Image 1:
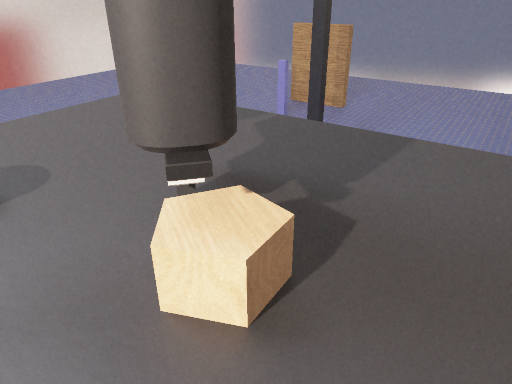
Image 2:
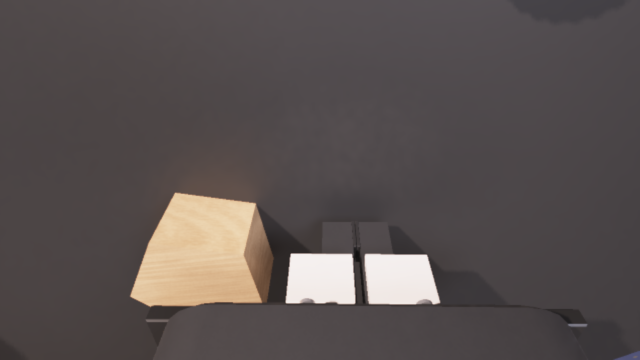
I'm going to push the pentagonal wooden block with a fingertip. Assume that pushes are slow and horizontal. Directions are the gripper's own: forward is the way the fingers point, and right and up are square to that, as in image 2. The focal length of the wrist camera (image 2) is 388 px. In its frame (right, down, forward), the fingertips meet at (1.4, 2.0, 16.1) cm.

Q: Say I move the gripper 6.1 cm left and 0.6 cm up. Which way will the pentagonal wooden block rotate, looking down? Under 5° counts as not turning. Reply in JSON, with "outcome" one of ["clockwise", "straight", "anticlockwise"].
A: {"outcome": "anticlockwise"}
